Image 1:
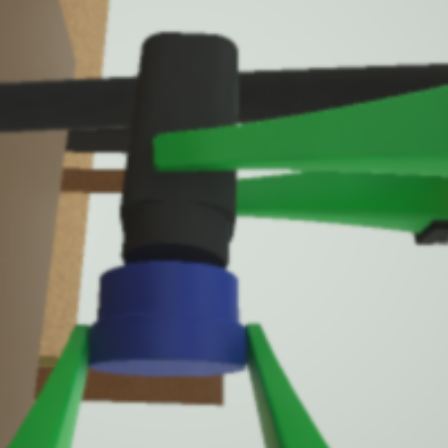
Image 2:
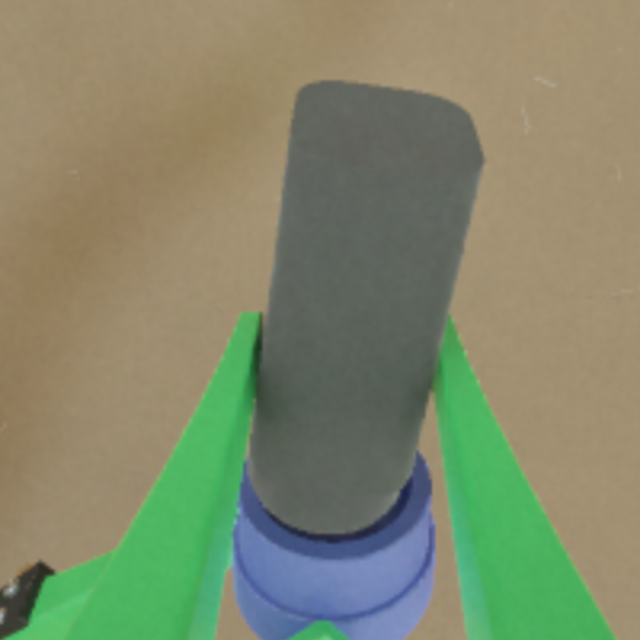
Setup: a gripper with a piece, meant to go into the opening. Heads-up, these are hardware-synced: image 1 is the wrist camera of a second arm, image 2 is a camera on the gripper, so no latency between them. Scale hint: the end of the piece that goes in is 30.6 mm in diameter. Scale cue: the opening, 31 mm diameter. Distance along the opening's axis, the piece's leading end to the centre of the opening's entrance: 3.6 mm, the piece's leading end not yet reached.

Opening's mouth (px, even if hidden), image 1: (168, 279)
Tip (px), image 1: (174, 265)
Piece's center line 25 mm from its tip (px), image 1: (180, 188)
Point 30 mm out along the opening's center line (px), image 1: (170, 181)
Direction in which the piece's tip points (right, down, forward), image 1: [-0.07, 0.85, -0.52]
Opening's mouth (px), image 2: (335, 478)
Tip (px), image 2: (324, 470)
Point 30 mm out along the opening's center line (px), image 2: (336, 352)
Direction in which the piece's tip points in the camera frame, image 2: [-0.16, 0.91, 0.39]
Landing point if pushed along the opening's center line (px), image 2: (324, 484)
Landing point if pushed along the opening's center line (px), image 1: (174, 277)
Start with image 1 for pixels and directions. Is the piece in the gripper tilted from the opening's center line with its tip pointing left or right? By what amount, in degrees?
3° left
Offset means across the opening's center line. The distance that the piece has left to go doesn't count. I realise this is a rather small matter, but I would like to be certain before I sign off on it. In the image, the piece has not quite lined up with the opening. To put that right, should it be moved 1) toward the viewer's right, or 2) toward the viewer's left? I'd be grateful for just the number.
2
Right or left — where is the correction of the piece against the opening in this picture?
Left
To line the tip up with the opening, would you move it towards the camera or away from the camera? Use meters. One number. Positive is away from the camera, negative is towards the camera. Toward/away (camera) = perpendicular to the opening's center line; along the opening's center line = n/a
0.002
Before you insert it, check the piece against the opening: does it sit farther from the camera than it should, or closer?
Closer
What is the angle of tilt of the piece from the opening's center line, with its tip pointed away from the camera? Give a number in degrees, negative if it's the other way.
-7
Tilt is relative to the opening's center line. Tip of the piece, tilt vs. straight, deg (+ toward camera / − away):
7°
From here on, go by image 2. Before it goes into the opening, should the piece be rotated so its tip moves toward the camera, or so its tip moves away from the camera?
It should be rotated so its tip moves toward the camera.
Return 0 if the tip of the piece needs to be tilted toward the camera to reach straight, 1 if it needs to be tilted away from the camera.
0
